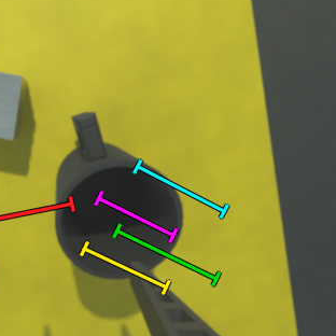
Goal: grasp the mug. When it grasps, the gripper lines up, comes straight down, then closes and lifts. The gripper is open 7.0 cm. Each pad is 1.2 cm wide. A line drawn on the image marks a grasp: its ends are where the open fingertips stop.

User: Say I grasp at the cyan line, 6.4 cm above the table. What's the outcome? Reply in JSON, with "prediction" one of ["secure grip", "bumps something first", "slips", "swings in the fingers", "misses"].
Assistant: {"prediction": "bumps something first"}
